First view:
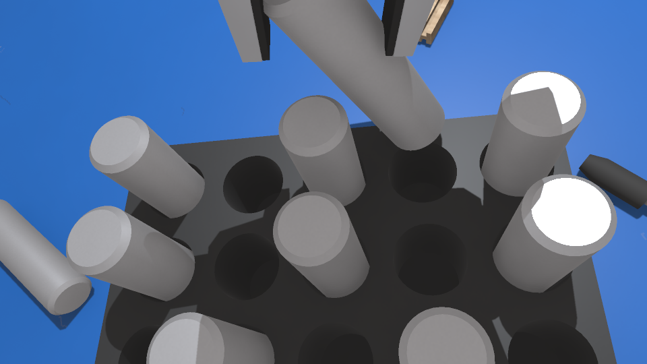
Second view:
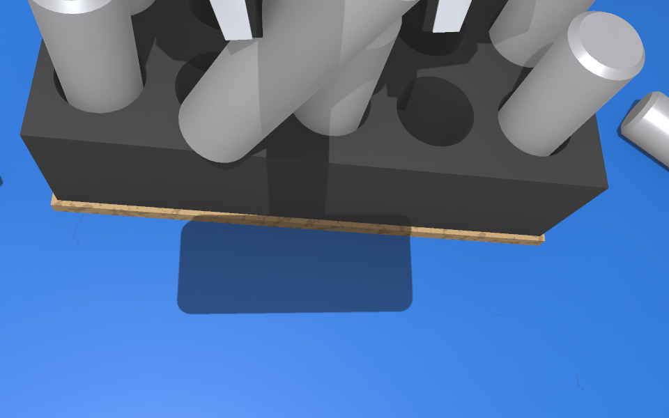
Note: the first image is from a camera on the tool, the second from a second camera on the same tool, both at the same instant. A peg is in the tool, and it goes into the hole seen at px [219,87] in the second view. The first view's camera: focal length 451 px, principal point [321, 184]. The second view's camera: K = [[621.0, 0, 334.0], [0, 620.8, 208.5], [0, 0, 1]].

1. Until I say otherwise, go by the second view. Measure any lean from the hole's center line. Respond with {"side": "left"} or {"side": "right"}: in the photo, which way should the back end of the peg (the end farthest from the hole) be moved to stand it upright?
{"side": "left"}
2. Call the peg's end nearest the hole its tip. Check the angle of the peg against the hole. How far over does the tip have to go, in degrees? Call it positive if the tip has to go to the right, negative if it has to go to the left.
+22°
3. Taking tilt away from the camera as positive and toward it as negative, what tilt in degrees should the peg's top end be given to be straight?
+3°
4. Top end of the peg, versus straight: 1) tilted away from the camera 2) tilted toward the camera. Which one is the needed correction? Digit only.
1
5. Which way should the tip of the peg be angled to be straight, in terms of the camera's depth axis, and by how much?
Toward the camera, 3°
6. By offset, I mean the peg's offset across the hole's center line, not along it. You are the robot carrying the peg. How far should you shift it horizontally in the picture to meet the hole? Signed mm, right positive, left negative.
+1.0 mm
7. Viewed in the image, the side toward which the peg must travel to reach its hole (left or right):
Right
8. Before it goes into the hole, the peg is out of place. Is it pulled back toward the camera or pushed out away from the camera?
Pulled back
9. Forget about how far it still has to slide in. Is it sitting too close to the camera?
Yes
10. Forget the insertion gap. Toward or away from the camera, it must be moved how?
Away from the camera
